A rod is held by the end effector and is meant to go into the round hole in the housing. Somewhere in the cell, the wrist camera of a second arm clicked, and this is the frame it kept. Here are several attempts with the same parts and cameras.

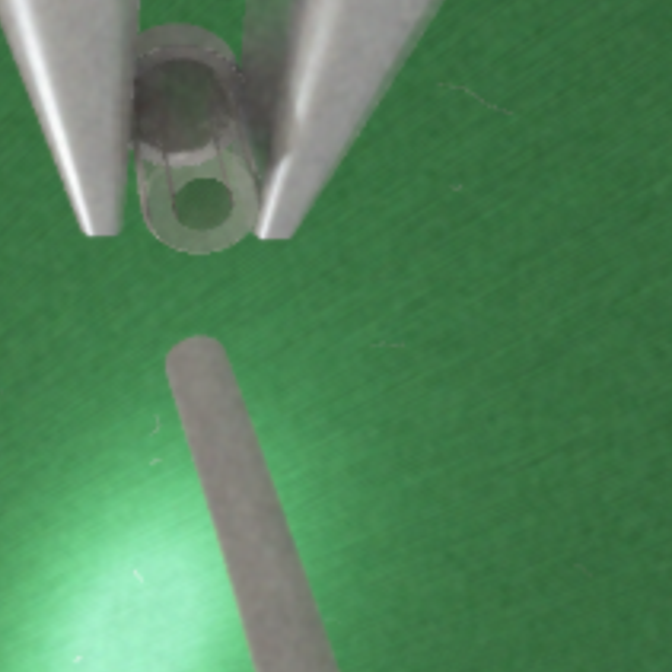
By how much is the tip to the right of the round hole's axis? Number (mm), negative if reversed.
-2.9
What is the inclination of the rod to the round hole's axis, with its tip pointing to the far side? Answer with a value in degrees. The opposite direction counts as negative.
-2
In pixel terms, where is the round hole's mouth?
(203, 204)
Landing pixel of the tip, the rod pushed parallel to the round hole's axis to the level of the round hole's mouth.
(168, 208)

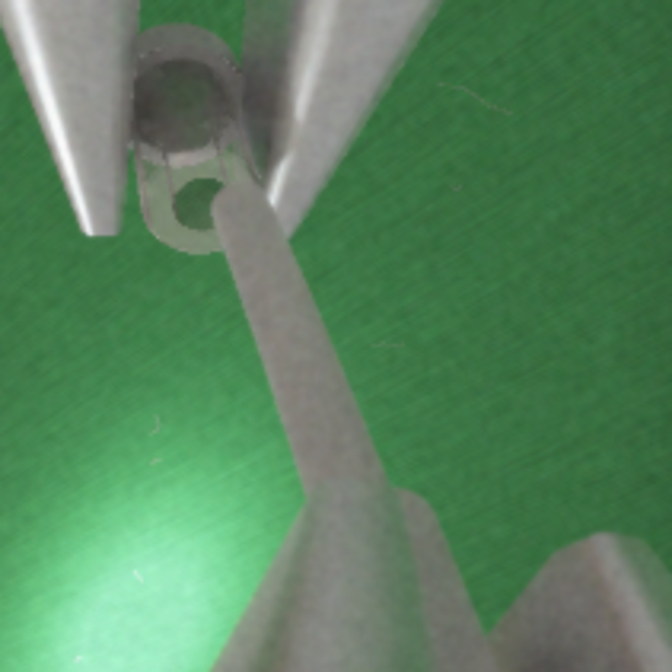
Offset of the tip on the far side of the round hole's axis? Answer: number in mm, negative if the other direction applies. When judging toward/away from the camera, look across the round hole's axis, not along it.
-5.2
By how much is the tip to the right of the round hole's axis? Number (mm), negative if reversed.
2.8
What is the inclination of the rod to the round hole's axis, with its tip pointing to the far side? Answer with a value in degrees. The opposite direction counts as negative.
2
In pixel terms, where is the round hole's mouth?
(203, 204)
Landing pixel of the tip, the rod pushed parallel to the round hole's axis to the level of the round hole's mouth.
(222, 143)

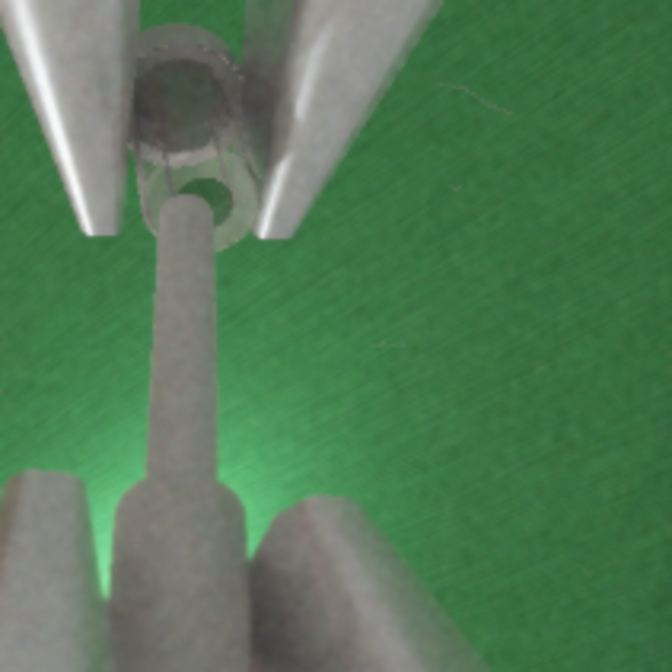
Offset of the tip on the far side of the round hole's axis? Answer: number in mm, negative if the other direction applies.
-1.1
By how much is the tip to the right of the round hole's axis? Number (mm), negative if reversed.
-1.6
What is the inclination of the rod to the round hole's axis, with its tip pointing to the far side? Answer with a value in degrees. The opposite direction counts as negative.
4
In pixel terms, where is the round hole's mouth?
(203, 204)
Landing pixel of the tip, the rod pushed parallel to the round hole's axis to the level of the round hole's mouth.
(182, 197)

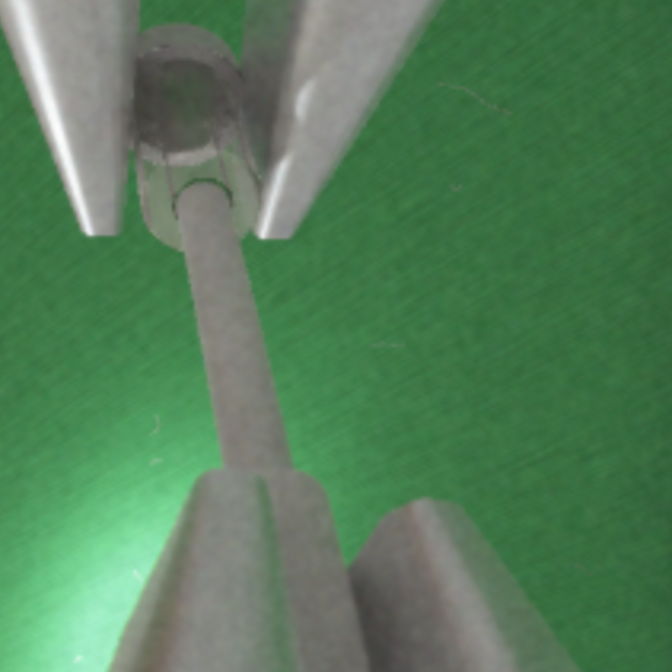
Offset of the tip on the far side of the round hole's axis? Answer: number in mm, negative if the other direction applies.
-0.2
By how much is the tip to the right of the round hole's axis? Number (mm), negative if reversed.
-0.1
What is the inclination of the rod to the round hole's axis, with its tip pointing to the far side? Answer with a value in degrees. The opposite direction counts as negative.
0
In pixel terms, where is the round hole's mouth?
(203, 204)
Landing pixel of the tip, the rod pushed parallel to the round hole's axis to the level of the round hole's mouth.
(201, 202)

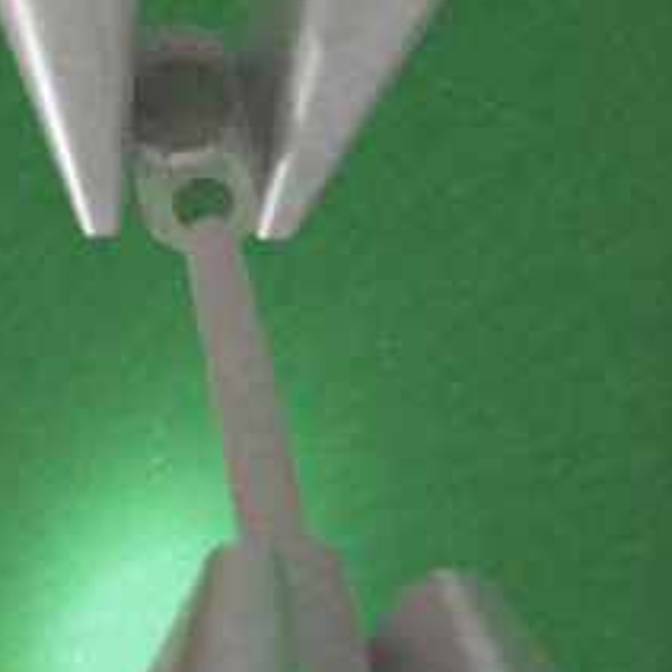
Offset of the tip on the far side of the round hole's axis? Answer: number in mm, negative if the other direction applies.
0.0
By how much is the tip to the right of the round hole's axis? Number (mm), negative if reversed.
0.0
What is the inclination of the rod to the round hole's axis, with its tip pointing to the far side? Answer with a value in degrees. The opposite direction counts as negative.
0
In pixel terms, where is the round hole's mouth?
(203, 204)
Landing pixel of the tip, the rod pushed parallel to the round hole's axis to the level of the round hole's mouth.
(203, 204)

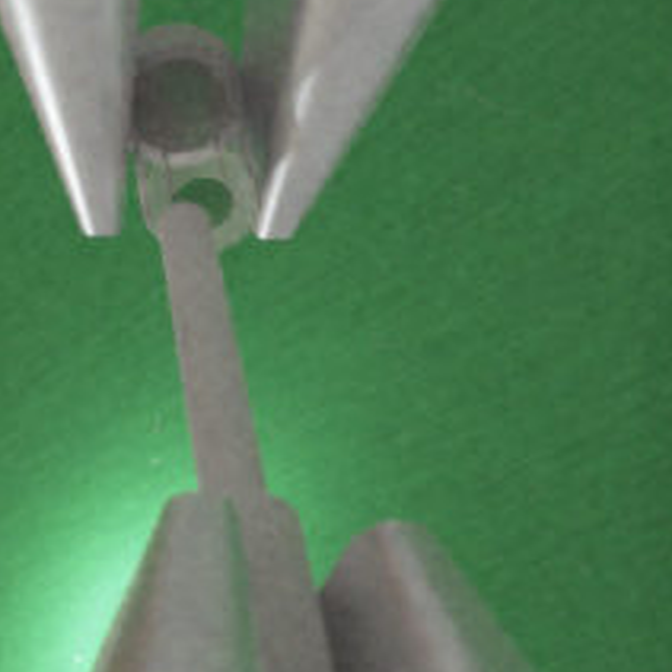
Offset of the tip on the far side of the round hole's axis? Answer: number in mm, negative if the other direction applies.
1.3
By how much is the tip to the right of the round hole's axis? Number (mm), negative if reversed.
-1.9
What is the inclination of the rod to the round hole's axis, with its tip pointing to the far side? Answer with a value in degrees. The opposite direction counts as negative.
0
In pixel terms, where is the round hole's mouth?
(203, 204)
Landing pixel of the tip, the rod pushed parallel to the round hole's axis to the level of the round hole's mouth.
(183, 221)

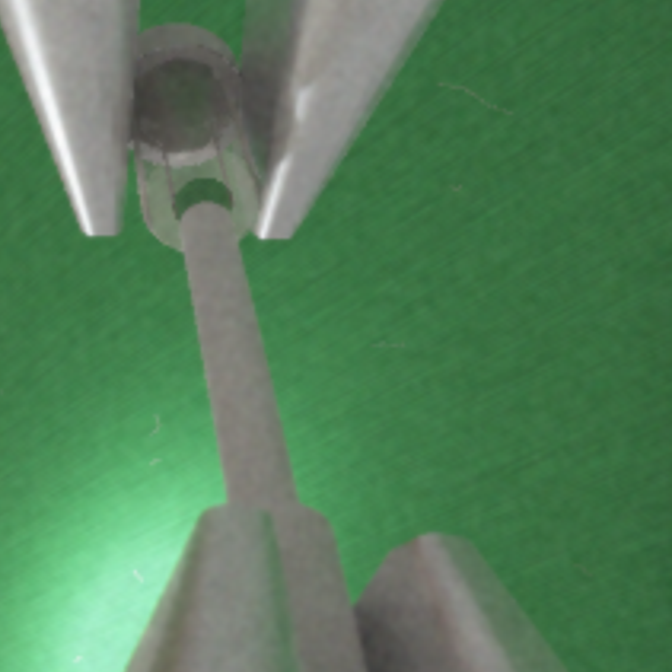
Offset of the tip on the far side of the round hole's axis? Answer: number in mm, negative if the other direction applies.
0.3
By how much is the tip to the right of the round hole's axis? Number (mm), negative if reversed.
-0.2
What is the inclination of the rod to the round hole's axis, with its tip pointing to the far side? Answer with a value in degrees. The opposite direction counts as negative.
0
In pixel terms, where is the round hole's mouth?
(203, 204)
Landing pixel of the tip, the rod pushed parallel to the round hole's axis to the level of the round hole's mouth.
(201, 207)

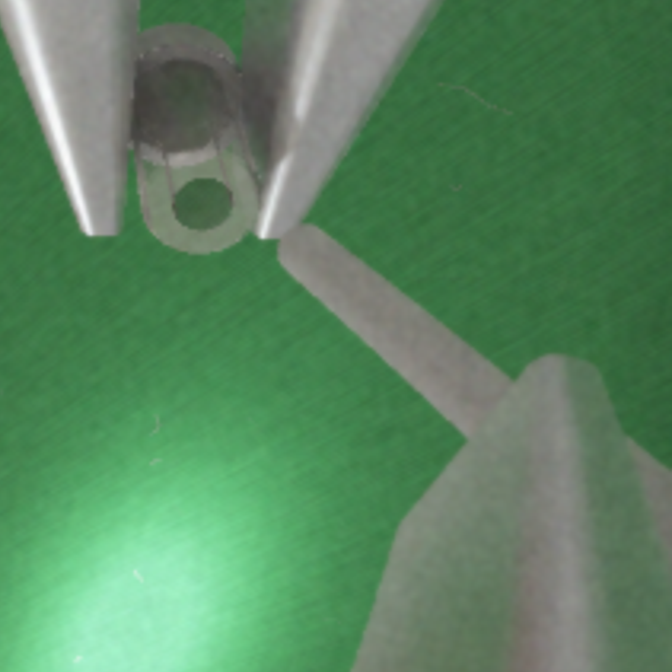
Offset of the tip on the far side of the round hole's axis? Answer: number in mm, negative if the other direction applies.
4.2
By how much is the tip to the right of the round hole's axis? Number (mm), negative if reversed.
6.9
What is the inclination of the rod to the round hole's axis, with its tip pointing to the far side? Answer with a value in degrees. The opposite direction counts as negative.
12
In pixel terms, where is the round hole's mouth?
(203, 204)
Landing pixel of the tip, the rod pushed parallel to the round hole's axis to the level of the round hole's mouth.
(293, 222)
